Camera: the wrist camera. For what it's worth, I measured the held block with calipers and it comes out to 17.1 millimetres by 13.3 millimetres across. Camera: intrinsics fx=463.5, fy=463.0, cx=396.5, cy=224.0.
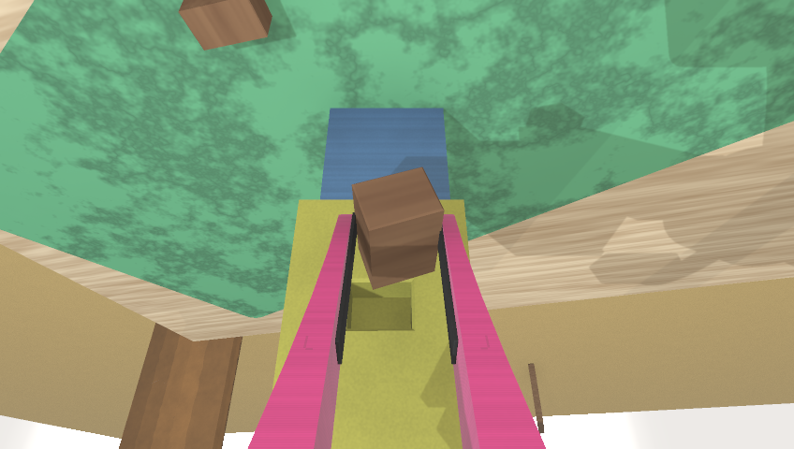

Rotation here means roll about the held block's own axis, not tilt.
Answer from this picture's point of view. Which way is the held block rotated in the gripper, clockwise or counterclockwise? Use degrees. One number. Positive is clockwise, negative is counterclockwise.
-18.9
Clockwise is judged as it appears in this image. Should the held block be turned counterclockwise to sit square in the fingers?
No
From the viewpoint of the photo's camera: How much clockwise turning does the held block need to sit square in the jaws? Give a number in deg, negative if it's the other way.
+18.9
